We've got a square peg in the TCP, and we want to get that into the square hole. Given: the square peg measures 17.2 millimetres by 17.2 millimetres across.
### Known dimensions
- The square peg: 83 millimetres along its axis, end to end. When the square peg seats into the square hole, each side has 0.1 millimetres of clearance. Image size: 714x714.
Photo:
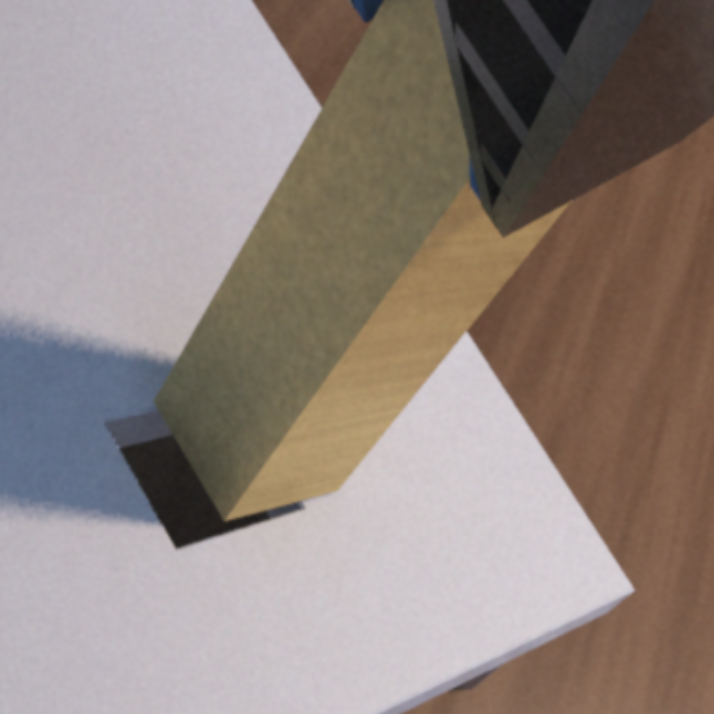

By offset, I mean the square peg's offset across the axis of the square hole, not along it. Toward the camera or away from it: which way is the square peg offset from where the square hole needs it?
Away
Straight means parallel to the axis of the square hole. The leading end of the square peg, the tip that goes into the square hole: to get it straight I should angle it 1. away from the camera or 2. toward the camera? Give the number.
1
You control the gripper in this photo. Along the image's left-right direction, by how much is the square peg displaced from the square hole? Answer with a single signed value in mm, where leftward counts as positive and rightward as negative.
-3.0 mm
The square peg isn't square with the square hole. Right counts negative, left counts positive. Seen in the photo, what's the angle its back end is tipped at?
-2°
